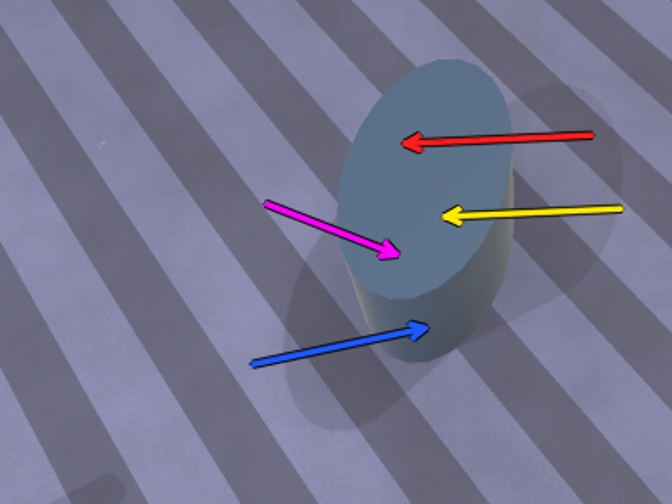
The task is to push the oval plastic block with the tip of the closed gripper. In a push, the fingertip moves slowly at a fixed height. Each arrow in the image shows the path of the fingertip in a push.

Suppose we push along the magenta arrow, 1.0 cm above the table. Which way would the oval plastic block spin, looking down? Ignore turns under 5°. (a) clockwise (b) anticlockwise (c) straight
b
